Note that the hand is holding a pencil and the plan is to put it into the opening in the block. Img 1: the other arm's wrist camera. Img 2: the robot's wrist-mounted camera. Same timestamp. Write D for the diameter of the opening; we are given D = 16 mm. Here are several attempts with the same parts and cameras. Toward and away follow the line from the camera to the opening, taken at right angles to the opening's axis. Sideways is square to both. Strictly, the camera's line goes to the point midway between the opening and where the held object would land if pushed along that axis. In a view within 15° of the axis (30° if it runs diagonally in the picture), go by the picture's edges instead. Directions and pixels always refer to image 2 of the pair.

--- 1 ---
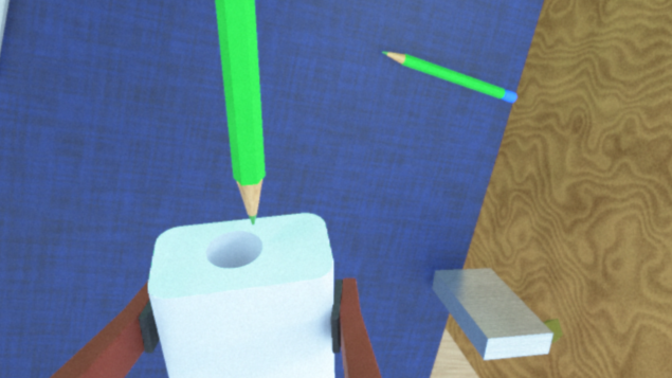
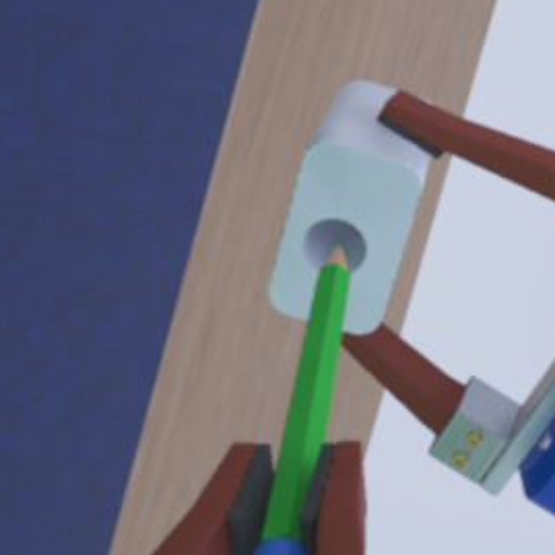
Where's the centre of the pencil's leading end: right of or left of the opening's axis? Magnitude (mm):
Right, 0.9 mm
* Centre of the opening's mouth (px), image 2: [334, 248]
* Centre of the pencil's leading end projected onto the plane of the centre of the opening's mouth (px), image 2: [346, 228]

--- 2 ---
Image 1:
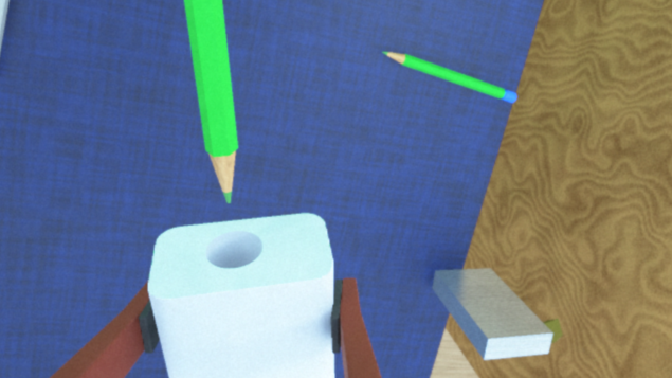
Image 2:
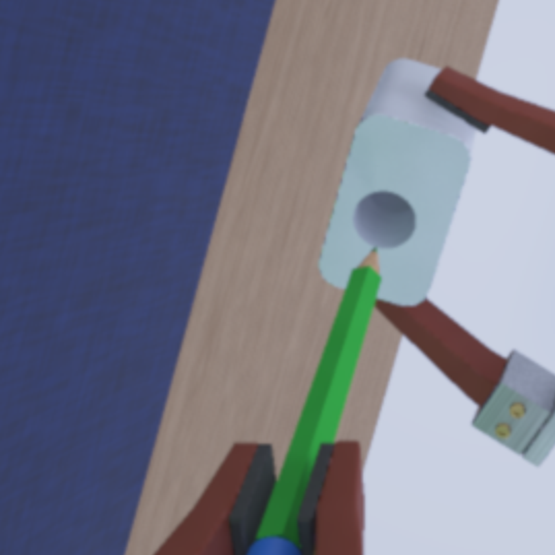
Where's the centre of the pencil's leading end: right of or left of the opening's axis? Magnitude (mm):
0.0 mm
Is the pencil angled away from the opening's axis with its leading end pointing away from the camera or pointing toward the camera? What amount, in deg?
0.0°
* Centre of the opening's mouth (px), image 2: [384, 220]
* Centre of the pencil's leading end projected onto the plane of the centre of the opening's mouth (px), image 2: [384, 220]

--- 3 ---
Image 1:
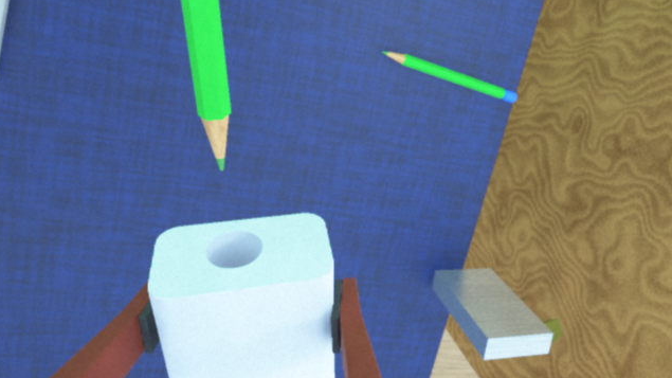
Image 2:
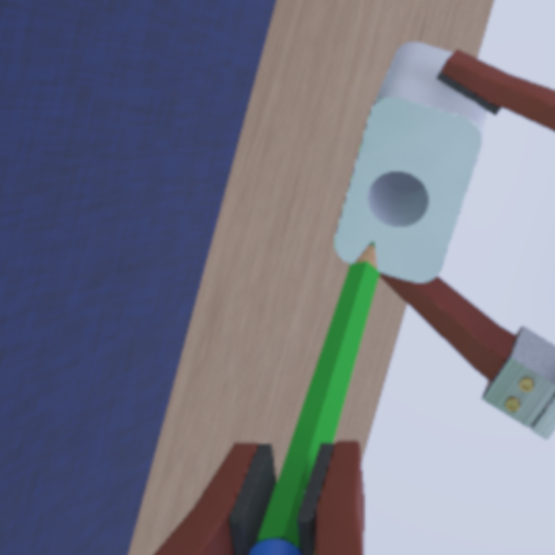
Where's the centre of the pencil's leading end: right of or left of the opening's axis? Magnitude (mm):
Left, 2.9 mm
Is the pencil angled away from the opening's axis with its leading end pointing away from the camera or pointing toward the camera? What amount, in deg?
0.0°
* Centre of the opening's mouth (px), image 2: [398, 199]
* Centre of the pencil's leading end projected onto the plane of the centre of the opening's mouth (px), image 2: [386, 199]

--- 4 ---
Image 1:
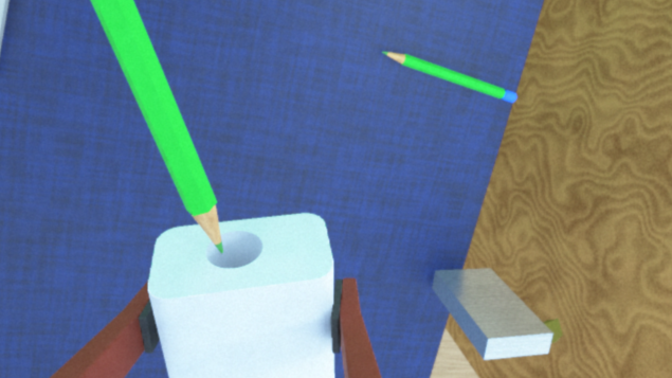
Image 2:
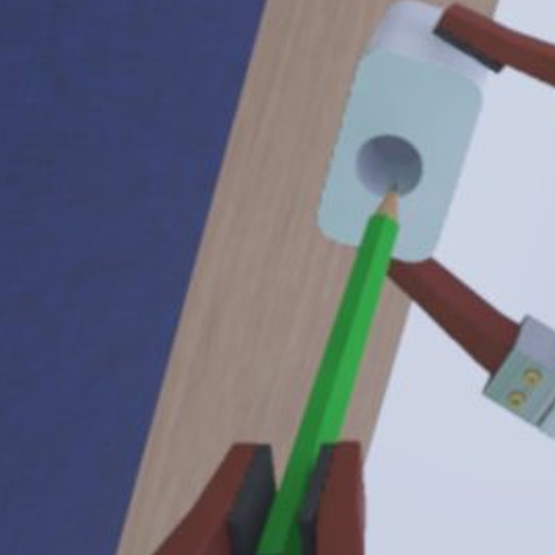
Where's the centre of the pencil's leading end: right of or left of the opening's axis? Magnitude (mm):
Right, 2.8 mm
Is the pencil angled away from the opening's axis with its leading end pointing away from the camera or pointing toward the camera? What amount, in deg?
Toward, 11.5°
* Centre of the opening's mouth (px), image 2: [388, 166]
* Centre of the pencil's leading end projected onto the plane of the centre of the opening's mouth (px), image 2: [396, 182]

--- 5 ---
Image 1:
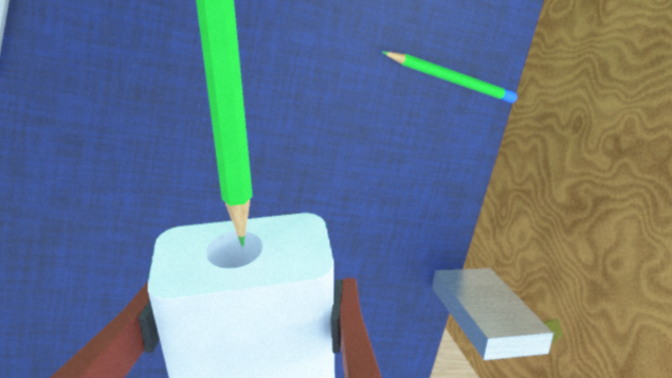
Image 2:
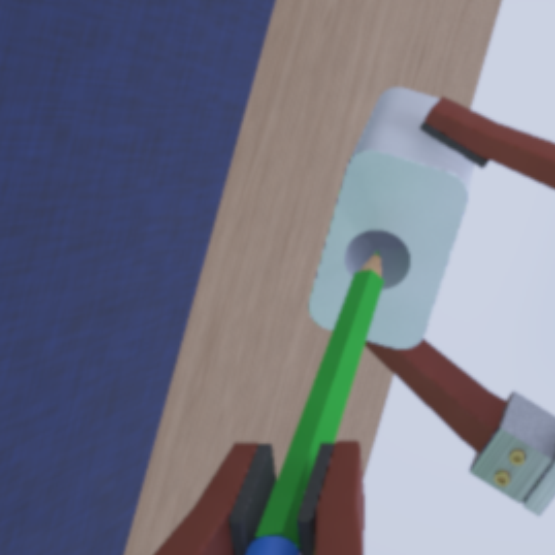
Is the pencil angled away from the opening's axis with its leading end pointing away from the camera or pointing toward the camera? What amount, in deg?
Away, 0.1°
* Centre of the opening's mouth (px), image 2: [377, 260]
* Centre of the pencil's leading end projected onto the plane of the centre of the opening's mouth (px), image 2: [378, 251]

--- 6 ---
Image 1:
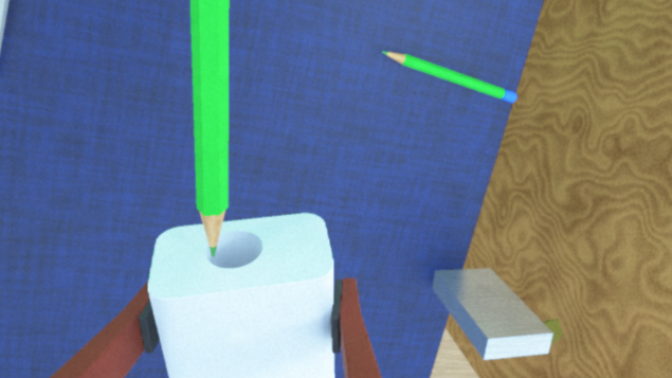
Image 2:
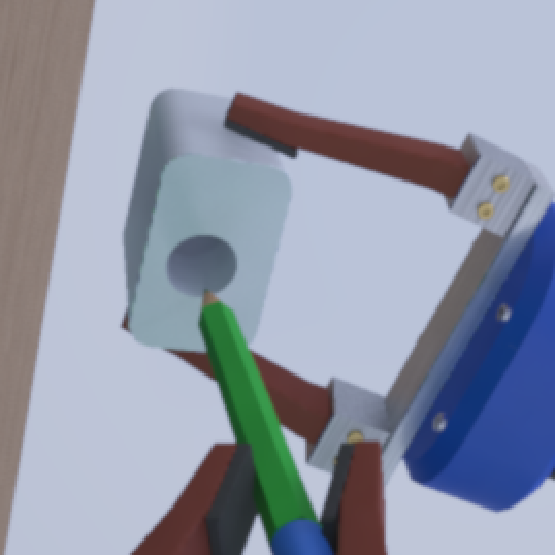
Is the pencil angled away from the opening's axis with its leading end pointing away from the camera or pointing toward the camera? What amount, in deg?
Away, 5.2°
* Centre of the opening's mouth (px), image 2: [202, 266]
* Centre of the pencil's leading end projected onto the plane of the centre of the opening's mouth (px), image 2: [205, 289]
